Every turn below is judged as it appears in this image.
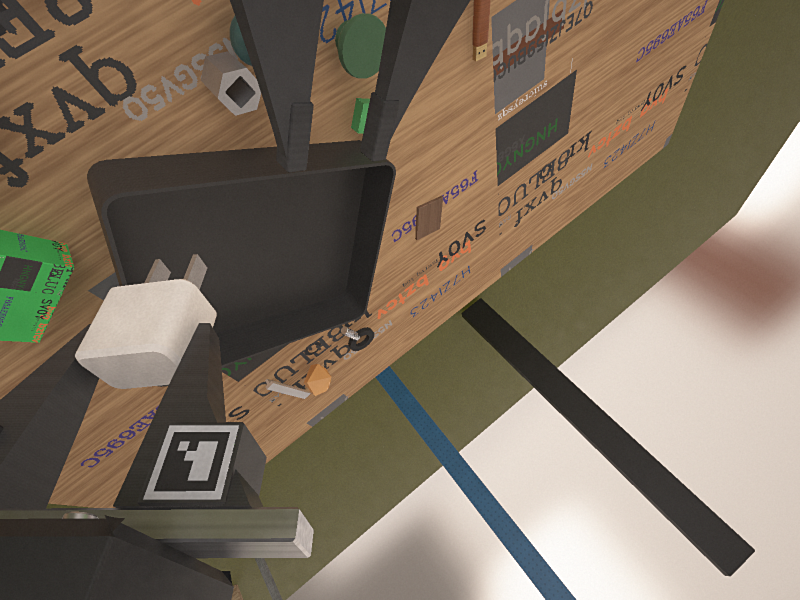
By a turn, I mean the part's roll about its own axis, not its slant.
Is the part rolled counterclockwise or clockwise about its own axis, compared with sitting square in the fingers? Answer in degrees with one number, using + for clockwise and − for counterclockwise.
-8
